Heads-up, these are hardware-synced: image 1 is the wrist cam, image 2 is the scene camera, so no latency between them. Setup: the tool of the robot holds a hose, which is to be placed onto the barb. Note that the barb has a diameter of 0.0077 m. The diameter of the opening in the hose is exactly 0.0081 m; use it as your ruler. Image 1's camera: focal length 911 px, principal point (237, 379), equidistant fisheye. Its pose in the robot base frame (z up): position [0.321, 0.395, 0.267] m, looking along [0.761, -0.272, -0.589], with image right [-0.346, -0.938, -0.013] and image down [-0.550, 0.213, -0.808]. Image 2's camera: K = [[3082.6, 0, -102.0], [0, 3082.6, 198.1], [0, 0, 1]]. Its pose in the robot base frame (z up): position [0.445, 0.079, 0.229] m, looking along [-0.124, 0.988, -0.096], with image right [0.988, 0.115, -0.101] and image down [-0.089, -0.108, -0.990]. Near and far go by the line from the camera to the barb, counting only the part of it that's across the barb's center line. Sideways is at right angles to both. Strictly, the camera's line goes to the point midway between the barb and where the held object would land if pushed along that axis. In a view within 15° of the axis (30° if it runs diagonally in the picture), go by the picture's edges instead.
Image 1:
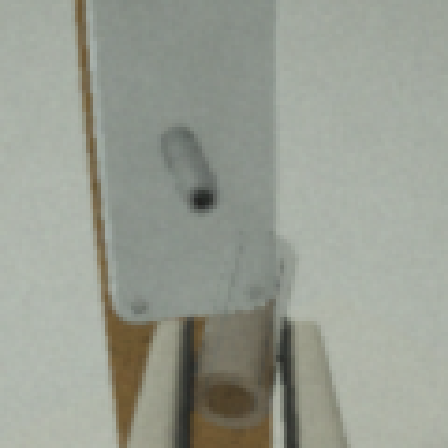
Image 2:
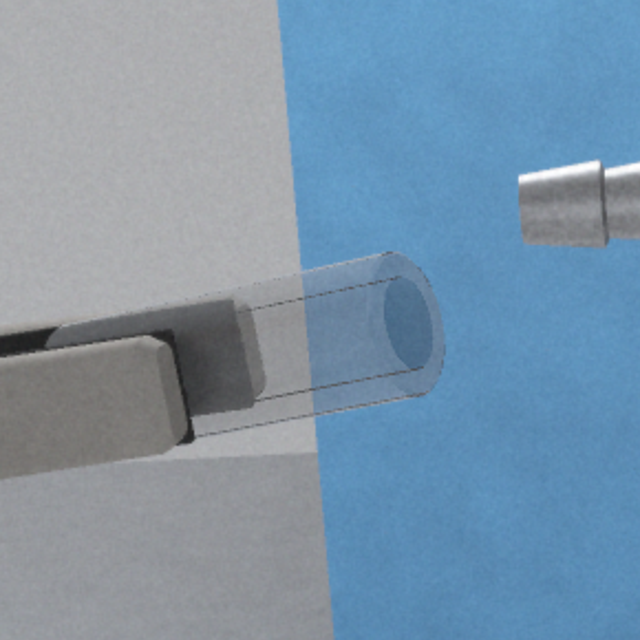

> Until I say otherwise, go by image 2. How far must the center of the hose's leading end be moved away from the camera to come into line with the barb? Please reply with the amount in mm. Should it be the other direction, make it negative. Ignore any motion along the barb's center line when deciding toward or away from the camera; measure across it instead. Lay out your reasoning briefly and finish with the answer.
Image 2: leading end at (408, 323), barb at (521, 209)
Image 1: leading end at (261, 257), barb at (202, 199)
Let g be the gap along the axis, d the offset away from image 2's camera, and s the offset downward in image 2
s ≈ 9.1 mm
In image 2 it looks 10.1 mm out along the axis: 1.0 g - 0.07 d = 10.1
In image 1 it looks 5.5 mm across the axis (right is positive): -0.98 d - 0.2 s = 5.5
Solving: g = 9.6 mm, d = -7.5 mm
=> 7.5

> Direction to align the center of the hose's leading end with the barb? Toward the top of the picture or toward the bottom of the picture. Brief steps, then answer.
Leading end at (408, 323), barb at (521, 209)
Gap along the axis ≈ 9.6 mm
Pushed straight on, it lands at (523, 316)
Its miss has a component of 106.2 px toward the bottom of the picture
Scale that way ≈ 11.67 px/mm
Offset = 106.2 / 11.67 = 9.1 mm
=> up

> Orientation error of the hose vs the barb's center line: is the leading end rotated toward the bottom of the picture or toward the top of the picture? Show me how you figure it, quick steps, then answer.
Leading end at (408, 323)
20 mm back along its center line: (213, 363)
If it were straight, that would be at (177, 337)
The difference has a component of 30.3 px toward the bottom of the picture
At about 11.36 px/mm, that's 30.3 / 11.36 = 2.7 mm
Its back end leans asin(2.7 / 20) = 8° that way, so its leading end points toward the top of the picture
=> up

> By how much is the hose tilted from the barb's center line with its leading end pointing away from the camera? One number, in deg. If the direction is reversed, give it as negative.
-23
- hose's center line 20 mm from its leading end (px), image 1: (244, 334)
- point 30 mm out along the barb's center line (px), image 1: (237, 279)
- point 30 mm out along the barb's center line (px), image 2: (181, 233)
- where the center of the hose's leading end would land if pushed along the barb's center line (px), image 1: (249, 233)
